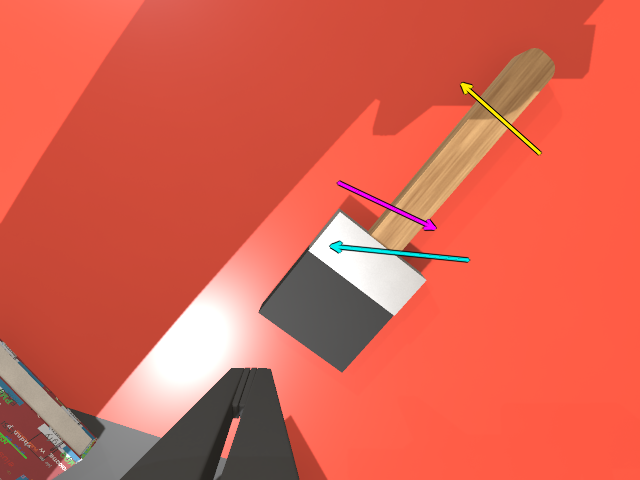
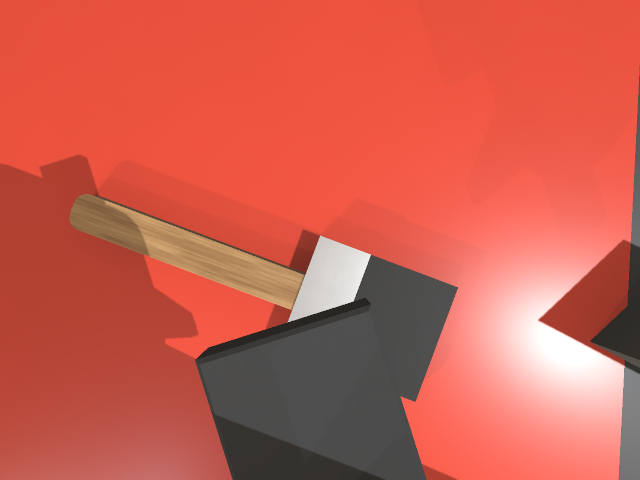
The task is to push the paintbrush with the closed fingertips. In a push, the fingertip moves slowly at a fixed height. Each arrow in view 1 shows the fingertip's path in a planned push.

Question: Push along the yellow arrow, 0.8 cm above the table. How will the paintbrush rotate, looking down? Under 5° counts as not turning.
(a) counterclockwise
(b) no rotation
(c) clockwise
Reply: a
